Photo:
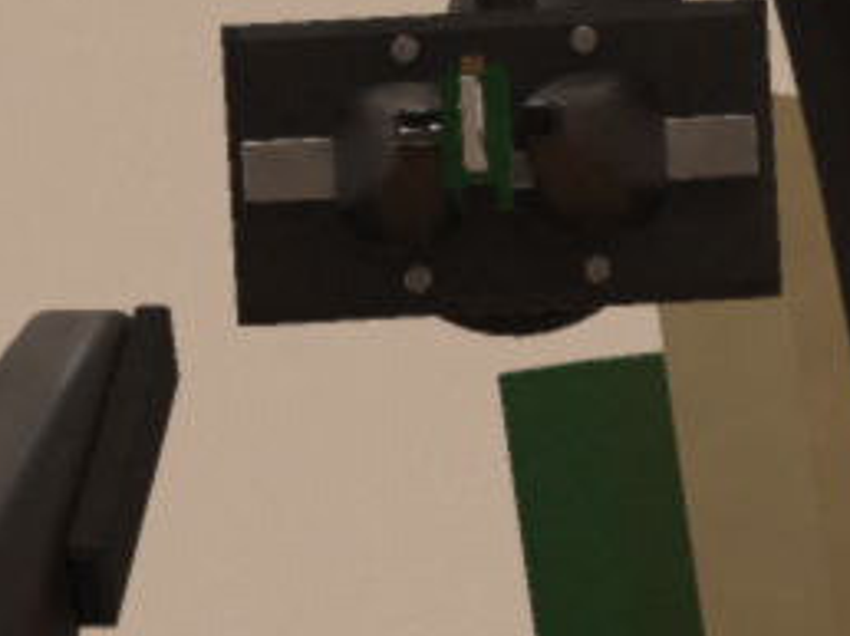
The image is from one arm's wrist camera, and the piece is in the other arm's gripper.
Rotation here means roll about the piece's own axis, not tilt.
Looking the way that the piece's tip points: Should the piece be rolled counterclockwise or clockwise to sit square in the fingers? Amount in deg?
0.0°
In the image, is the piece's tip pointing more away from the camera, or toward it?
Toward
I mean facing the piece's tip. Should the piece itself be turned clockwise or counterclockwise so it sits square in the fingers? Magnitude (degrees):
0.0°
